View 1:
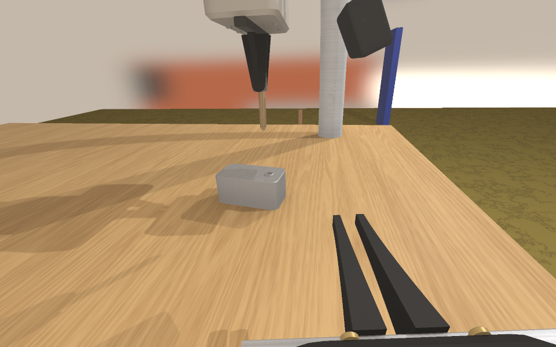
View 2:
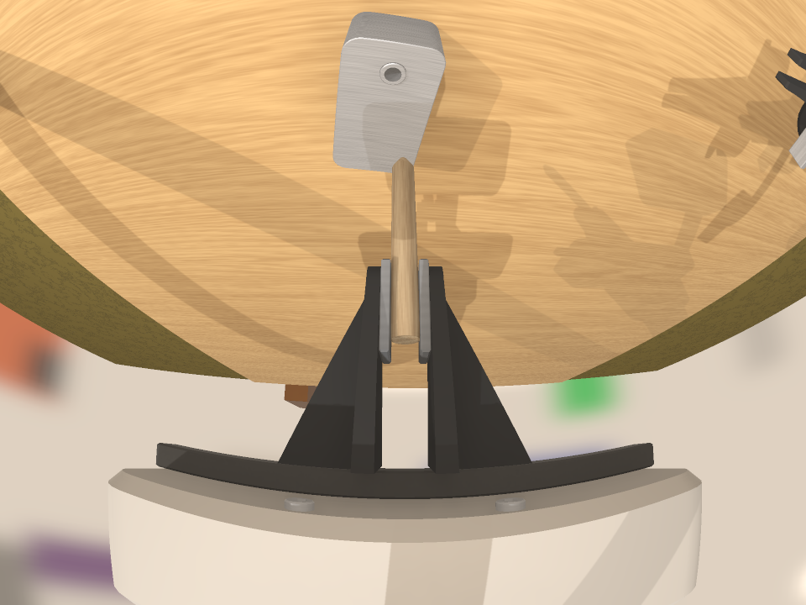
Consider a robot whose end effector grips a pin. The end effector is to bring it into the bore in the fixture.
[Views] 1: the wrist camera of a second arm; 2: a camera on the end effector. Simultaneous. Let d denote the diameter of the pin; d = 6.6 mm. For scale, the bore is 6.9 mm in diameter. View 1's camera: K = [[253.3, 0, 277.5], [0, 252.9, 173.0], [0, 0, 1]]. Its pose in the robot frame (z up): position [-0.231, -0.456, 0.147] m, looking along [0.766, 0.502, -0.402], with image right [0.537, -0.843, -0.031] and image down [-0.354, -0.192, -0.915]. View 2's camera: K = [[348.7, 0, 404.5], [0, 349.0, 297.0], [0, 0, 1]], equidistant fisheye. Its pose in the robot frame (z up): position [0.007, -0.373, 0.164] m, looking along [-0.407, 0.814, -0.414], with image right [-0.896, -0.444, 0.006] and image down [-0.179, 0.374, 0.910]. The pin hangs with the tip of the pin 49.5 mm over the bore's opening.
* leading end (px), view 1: (263, 130)
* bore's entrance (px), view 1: (269, 173)
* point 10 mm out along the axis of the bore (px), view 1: (268, 164)
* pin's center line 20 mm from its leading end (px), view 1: (262, 110)
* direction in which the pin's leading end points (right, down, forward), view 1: [0.02, 0.91, 0.41]
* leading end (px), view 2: (402, 160)
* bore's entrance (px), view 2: (392, 74)
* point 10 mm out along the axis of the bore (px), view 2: (392, 86)
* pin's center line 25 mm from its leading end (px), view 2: (403, 223)
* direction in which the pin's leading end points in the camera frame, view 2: [-0.01, -0.90, 0.43]
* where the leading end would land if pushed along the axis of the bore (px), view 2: (402, 80)
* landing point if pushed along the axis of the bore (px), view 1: (265, 174)

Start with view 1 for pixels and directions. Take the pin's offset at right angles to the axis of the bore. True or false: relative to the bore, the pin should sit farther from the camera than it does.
True

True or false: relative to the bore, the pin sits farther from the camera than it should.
False

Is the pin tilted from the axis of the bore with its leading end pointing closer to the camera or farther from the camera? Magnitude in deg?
1° farther

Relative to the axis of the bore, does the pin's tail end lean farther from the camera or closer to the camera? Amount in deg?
1° closer
